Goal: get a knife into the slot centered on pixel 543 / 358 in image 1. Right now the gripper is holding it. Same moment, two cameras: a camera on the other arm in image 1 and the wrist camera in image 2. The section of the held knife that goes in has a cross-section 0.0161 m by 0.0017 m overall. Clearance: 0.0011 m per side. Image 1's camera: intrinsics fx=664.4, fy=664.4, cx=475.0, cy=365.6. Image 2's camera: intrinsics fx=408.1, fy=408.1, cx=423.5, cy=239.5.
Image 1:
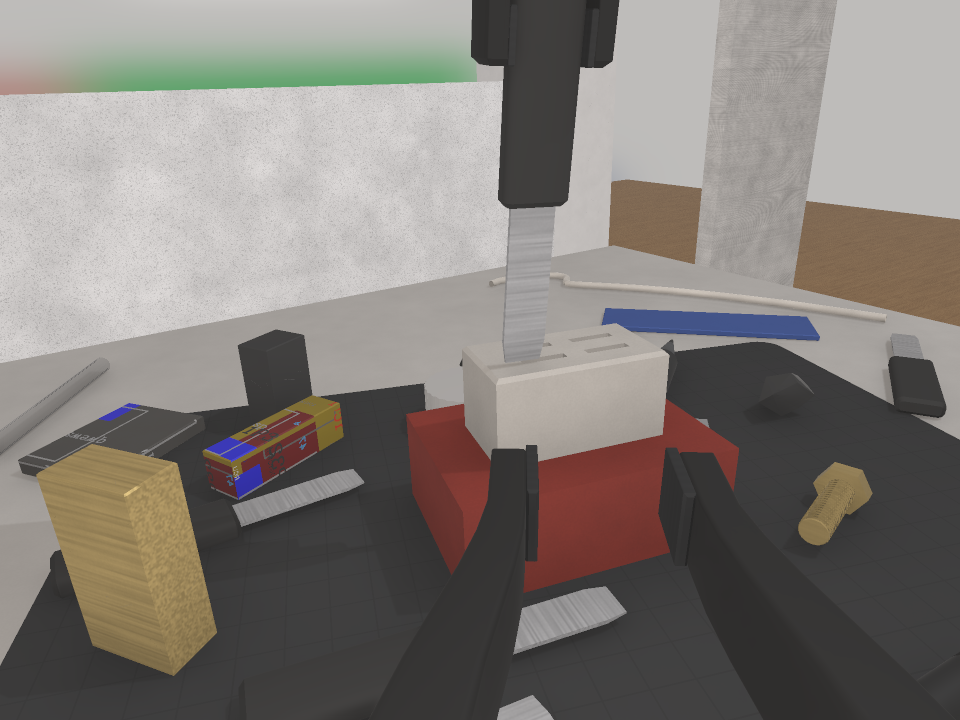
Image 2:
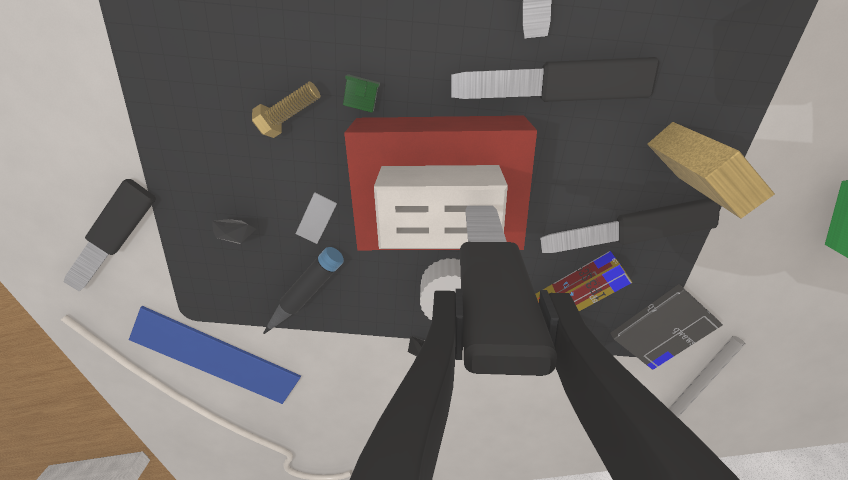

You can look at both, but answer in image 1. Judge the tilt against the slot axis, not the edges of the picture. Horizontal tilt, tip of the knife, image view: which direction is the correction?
Right
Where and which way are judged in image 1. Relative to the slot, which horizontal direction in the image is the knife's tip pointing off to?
Left
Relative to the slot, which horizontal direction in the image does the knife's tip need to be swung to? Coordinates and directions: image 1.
Right
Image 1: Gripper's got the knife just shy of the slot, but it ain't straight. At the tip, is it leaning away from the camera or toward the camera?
Away
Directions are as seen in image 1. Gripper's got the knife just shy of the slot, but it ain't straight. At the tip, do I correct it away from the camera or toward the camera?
Toward
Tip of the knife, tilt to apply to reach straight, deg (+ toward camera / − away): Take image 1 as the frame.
4°
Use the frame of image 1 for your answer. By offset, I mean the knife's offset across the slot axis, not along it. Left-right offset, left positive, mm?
8.1 mm
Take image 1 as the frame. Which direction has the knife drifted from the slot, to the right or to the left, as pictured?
It has drifted to the left.
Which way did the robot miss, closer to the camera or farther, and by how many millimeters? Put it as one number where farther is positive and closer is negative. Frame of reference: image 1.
-6.1 mm
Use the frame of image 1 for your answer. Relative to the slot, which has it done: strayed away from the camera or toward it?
toward
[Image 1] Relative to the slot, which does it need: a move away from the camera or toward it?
away
